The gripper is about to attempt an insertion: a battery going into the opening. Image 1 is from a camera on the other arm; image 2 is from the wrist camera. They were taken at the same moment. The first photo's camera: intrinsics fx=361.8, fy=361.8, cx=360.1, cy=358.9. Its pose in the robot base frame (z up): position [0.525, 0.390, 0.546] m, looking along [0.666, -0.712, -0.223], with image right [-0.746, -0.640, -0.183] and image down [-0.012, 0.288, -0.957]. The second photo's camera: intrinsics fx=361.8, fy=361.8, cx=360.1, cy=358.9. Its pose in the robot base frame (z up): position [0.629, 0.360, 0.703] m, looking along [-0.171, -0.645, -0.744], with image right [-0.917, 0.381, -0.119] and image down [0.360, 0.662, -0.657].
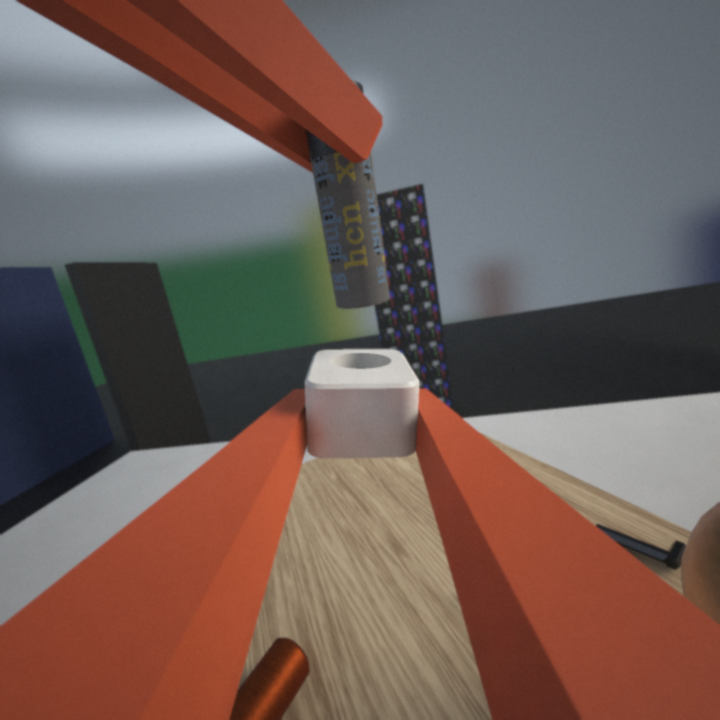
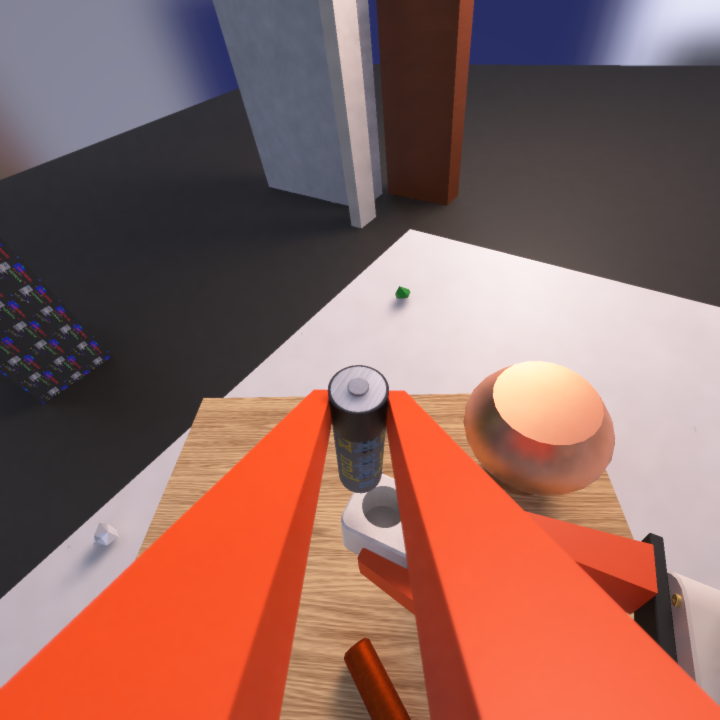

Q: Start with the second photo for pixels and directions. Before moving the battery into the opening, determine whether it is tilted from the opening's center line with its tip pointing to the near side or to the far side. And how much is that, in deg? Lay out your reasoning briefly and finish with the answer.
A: If it were straight, the battery would be seen about 33° from end-on
It's seen about 23° from end-on
Its tail end leans 33 - 23 = 10° to the near side, so its tip points to the far side
Answer: far side, 10°

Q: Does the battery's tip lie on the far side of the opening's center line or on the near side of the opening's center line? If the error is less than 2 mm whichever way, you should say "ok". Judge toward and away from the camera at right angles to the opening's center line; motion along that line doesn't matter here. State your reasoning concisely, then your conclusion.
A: The second photo: tip at [360, 472], opening at [384, 506]
The first photo: tip at [363, 302], opening at [360, 360]
Let g be the gap along the axis, d the offset away from the second photo's camera, and s the offset to the right in the second photo
s ≈ -12.3 mm
In the second photo it looks 14.1 mm out along the axis: 0.47 g + 0.88 d + 0.06 s = 14.1
In the first photo it looks 22.4 mm out along the axis: 0.97 g + 0.11 d - 0.24 s = 22.4
Solving: g = 19.3 mm, d = 6.5 mm
Answer: far side
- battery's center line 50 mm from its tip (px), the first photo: [341, 160]
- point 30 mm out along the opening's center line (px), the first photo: [361, 276]
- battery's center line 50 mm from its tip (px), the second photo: [359, 418]
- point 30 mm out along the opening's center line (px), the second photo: [386, 472]
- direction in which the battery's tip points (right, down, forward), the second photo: [0.01, 0.65, 0.76]
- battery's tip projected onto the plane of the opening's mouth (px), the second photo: [360, 493]
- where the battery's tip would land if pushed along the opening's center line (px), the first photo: [362, 351]

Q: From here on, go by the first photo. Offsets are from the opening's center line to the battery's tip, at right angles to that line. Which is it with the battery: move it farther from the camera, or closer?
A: Move it closer to the camera, 13.9 mm.

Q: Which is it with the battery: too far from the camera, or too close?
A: Too far from the camera, 13.9 mm.
